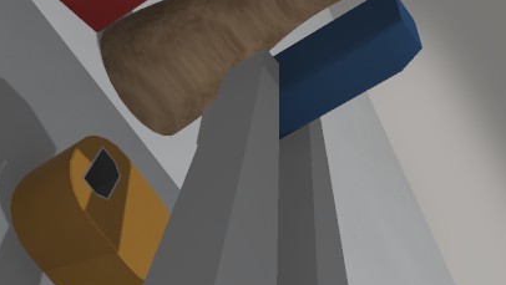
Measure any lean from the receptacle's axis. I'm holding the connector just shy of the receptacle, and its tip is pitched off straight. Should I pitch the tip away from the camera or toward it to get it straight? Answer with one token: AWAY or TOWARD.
TOWARD

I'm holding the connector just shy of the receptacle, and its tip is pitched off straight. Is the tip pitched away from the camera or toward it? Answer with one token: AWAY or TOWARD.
AWAY

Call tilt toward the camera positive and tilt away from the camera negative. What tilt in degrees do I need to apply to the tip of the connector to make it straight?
+2°

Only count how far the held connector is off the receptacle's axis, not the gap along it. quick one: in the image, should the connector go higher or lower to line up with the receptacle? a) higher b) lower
a

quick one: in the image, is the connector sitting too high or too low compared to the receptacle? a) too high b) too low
b

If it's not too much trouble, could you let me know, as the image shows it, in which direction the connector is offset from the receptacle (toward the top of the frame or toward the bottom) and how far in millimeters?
Toward the bottom of the frame, 4.7 mm

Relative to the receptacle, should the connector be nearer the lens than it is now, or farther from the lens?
Nearer

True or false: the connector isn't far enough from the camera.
False

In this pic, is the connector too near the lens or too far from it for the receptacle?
Too far

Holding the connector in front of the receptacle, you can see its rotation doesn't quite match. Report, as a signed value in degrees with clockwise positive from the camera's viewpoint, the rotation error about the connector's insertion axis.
-9 degrees

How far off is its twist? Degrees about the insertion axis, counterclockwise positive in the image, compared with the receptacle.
+9

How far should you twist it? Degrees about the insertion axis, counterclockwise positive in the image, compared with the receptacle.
-9
